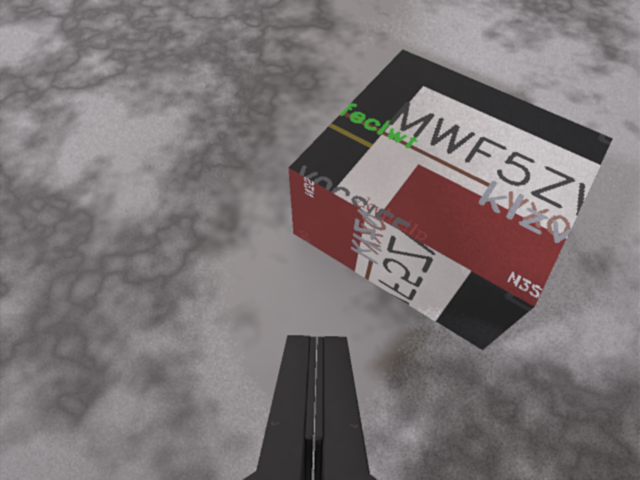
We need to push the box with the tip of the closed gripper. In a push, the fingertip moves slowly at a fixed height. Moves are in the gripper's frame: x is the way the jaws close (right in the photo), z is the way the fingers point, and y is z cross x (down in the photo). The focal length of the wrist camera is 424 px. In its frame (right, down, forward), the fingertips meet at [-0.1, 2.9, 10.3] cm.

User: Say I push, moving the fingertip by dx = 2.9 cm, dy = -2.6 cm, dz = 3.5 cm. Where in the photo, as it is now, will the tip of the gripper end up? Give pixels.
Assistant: [418, 215]

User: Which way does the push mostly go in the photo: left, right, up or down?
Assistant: up

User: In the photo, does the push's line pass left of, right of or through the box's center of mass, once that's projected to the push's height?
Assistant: Through it

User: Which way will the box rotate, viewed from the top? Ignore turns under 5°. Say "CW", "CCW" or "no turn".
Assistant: no turn
